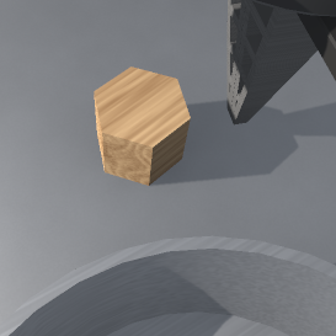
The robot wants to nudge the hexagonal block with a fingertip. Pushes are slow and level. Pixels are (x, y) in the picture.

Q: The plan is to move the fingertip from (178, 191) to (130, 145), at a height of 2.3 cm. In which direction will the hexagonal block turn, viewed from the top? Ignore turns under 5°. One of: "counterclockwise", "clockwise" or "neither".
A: clockwise
